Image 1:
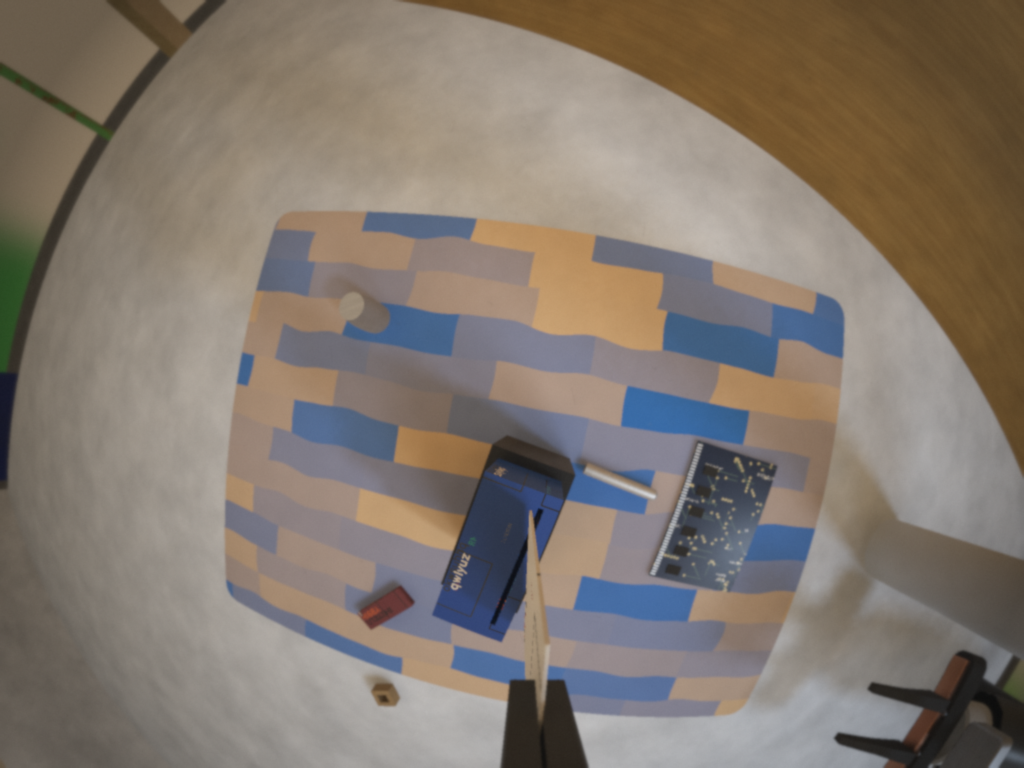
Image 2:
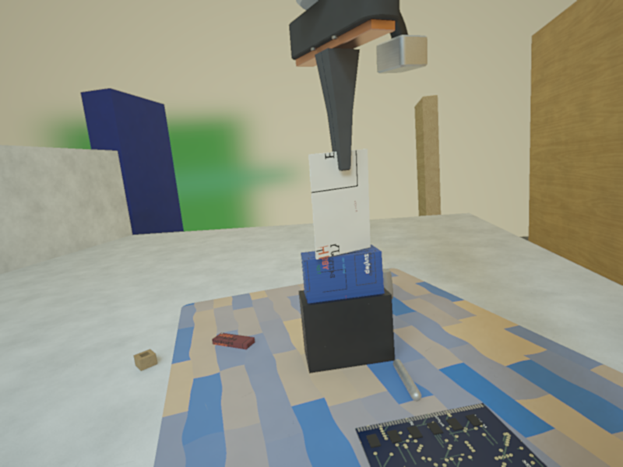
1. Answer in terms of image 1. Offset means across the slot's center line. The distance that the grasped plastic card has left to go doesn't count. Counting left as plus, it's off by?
-5 mm
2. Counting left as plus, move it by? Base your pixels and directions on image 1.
5 mm
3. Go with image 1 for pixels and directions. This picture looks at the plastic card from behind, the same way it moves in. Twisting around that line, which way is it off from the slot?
Counterclockwise.
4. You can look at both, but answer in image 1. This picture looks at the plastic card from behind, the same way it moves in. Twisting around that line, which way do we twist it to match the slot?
Clockwise.
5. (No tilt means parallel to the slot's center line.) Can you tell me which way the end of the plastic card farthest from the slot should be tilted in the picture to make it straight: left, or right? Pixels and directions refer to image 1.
Left
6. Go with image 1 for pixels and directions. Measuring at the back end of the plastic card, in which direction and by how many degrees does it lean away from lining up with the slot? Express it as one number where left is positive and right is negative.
-5°
